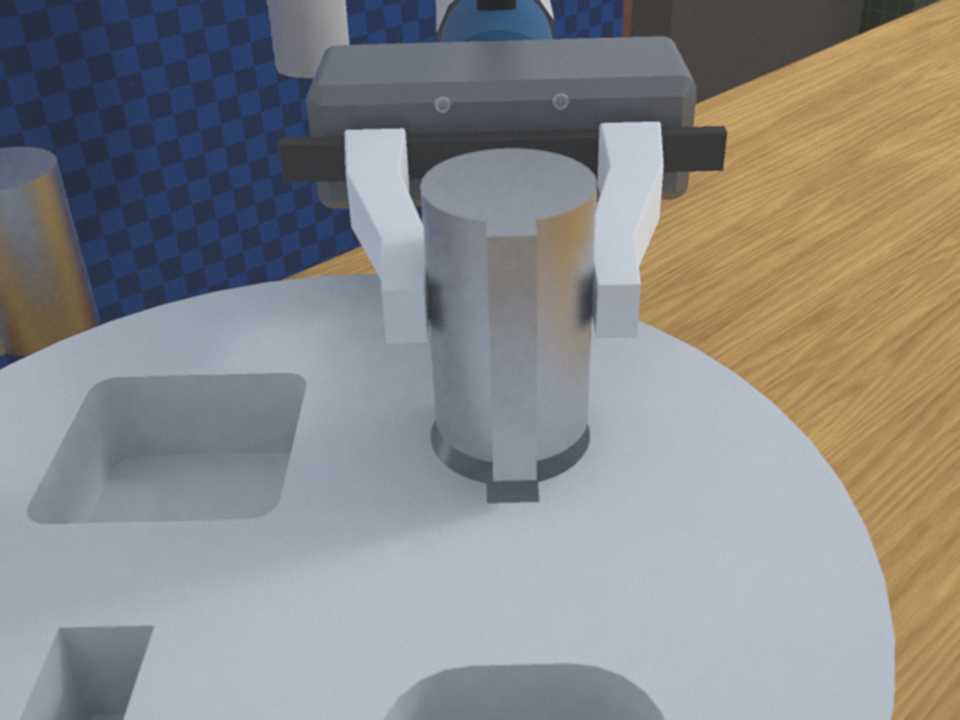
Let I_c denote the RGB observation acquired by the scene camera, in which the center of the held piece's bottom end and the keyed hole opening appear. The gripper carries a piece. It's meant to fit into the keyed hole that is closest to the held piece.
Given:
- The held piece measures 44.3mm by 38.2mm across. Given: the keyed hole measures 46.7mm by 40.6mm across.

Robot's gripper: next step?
It's lined up and straight, so guide it straight in.

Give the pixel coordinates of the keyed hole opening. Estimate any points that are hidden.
(510, 433)

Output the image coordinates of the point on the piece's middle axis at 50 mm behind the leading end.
(509, 235)

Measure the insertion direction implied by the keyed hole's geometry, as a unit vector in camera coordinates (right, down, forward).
[0.03, 0.83, 0.56]

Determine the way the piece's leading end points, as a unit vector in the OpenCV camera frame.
[0.03, 0.83, 0.56]

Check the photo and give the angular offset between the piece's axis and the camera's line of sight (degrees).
53.1°

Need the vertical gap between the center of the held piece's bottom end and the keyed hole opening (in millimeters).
6.3 mm

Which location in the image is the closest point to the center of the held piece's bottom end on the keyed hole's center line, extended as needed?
(509, 413)

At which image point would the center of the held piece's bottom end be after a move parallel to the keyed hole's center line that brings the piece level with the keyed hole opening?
(512, 434)
